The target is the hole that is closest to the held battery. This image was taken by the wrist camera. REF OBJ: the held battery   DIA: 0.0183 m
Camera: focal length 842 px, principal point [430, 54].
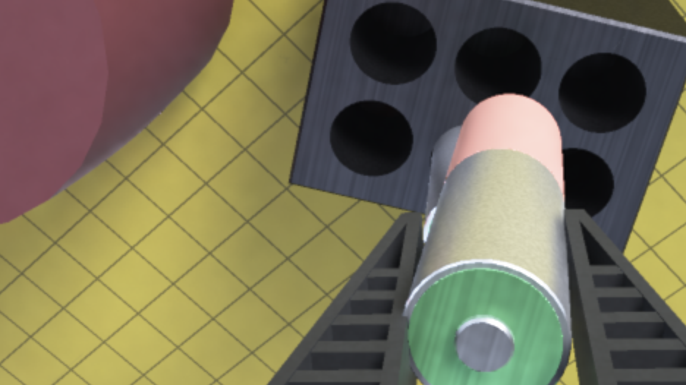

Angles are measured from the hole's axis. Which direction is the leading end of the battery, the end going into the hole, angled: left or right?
right

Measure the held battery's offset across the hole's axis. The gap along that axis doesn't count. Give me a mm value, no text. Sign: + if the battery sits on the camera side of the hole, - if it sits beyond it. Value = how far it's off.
-2

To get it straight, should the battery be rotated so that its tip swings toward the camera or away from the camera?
Toward the camera

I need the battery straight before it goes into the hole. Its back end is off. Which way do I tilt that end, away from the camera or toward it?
Away from the camera.

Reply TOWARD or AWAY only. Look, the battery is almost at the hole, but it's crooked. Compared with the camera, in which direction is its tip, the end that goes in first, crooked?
AWAY

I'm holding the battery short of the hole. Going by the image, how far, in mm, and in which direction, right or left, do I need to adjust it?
1 mm, left
